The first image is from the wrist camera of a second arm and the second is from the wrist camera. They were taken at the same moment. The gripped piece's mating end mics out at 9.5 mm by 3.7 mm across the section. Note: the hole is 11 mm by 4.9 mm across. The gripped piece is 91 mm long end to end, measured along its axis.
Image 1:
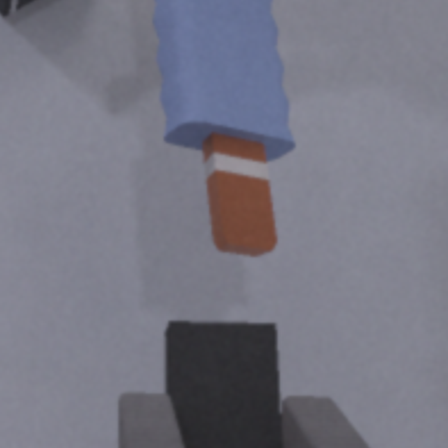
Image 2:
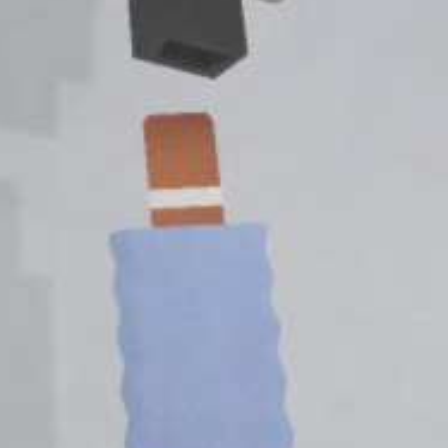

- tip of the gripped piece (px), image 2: x=175, y=117

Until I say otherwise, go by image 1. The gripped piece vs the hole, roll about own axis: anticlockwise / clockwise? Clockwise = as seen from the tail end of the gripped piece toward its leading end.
anticlockwise
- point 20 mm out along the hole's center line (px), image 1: x=214, y=187
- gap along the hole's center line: 10.7 mm
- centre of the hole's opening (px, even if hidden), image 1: x=219, y=328
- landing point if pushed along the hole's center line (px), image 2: x=169, y=49
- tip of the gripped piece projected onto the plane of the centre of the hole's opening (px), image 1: x=247, y=328

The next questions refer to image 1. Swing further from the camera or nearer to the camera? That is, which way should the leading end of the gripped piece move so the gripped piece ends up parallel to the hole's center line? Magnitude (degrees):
further, 4°

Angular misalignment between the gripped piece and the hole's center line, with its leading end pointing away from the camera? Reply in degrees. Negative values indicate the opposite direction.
-4
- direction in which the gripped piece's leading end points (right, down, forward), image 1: [0.05, 0.87, -0.49]
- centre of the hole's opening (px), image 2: x=190, y=56
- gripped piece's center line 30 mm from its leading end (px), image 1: x=220, y=62
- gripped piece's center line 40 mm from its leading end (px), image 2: x=205, y=417
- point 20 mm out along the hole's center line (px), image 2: x=203, y=185

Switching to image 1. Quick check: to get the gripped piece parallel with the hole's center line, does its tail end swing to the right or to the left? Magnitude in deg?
right, 4°

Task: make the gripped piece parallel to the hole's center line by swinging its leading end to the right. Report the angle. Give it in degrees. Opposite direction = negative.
-4
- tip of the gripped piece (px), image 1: x=243, y=250
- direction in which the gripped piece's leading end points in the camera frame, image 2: [-0.05, -0.93, 0.37]

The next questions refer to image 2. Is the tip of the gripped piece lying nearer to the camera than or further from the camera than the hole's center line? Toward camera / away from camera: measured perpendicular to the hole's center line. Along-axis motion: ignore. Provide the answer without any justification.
nearer

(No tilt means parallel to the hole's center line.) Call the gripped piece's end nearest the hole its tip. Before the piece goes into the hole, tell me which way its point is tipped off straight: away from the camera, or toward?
Toward
